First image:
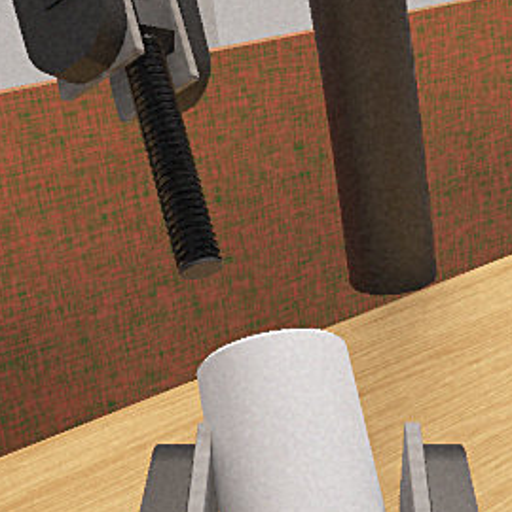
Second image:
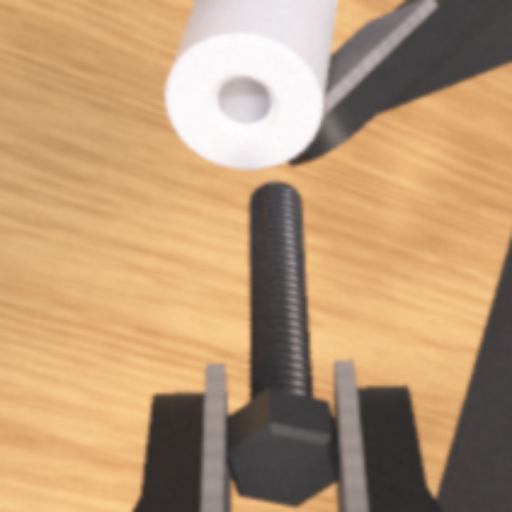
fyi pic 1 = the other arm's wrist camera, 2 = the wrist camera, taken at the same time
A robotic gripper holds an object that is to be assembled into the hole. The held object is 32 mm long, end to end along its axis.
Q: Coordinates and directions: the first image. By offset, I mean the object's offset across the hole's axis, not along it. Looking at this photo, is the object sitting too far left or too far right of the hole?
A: It's sitting too far left.

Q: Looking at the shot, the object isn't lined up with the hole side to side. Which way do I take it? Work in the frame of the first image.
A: Right

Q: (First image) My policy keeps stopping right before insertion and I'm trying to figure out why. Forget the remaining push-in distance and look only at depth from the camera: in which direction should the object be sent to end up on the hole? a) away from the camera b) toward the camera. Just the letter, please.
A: a

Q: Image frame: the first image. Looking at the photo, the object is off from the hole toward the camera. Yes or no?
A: Yes

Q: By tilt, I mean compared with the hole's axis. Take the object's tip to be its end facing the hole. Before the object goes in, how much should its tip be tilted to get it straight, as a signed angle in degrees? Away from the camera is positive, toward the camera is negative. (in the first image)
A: -5°

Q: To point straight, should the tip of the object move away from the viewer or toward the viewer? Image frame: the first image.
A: toward

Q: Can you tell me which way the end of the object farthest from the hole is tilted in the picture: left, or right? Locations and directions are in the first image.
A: Left

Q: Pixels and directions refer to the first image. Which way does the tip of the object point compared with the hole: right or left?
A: Right
